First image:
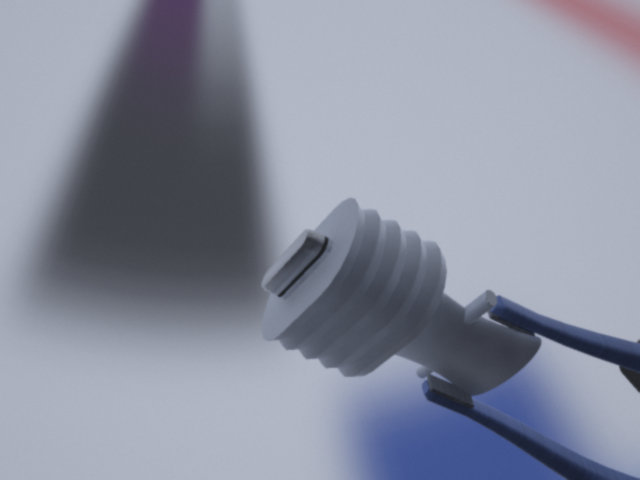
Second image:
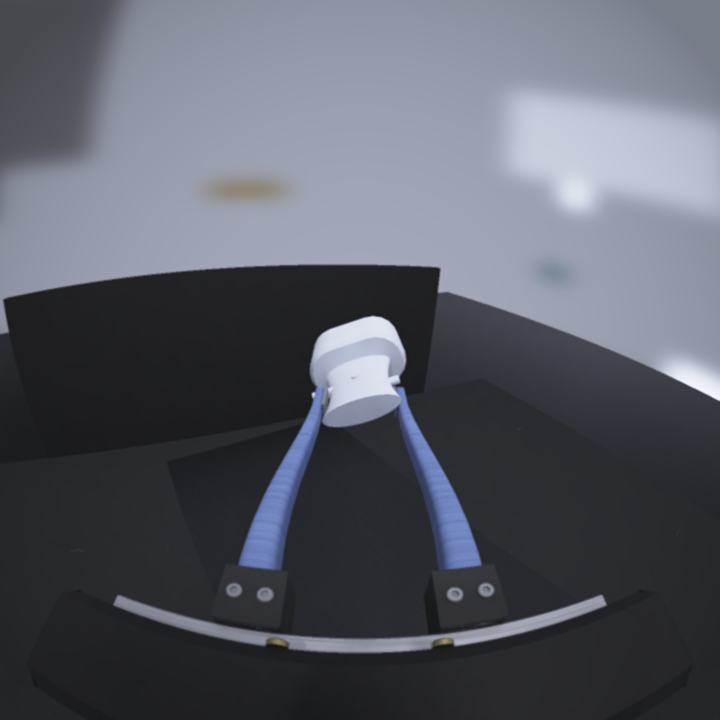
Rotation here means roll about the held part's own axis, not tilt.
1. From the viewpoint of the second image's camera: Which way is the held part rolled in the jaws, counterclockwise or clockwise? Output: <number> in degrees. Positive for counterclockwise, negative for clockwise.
19

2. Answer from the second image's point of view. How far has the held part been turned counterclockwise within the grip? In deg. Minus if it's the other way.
19

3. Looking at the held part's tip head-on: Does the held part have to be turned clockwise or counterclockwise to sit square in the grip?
Counterclockwise
